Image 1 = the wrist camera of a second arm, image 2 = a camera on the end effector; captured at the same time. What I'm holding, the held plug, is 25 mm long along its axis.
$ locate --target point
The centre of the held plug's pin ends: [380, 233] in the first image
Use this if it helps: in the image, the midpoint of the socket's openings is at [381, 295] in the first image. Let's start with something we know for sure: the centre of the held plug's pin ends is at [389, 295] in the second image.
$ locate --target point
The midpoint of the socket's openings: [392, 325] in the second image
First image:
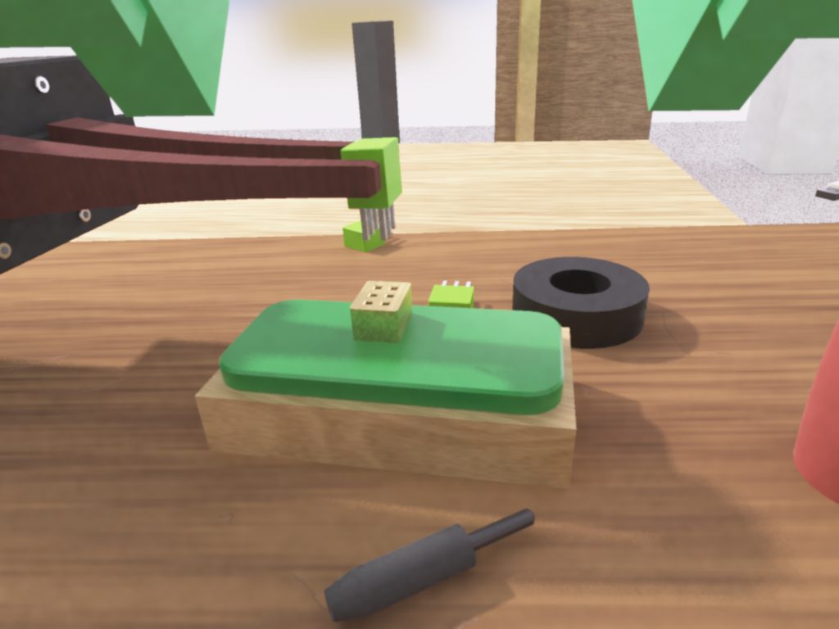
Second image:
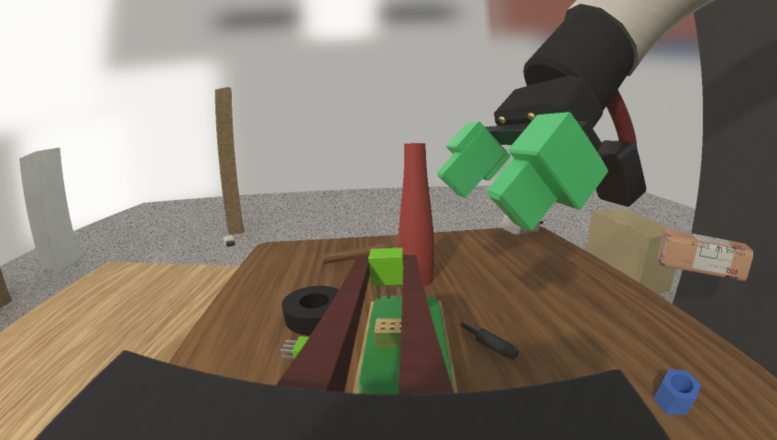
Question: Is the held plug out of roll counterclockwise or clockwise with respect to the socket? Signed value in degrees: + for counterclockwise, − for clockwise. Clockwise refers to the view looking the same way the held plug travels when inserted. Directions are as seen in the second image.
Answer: 0

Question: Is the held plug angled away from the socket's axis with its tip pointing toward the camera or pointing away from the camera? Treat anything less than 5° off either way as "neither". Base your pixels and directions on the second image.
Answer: neither

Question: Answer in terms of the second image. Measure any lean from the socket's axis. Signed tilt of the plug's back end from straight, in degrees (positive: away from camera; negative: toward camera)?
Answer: -2°

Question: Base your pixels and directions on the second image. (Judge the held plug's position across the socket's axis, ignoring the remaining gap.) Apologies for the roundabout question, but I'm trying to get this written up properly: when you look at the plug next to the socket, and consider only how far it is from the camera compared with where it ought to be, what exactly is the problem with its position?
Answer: It's too far from the camera

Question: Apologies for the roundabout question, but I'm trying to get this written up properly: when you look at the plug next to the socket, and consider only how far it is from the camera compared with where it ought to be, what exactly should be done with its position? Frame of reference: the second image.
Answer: Move it closer to the camera
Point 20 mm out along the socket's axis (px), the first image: [376, 230]
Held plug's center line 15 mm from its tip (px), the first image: [374, 180]
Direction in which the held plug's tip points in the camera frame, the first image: [0.07, 0.90, 0.44]
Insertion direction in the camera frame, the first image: [0.04, 0.88, 0.47]
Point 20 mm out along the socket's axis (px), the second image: [391, 293]
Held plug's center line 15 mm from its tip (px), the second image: [387, 270]
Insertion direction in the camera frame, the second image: [0.03, 0.96, 0.27]
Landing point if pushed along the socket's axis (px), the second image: [390, 324]
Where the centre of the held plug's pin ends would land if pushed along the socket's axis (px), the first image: [384, 293]

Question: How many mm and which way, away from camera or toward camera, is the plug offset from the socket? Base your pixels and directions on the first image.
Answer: 1.2 mm away from the camera.

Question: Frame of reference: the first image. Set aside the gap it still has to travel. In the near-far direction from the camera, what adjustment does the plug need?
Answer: Move it nearer the camera.
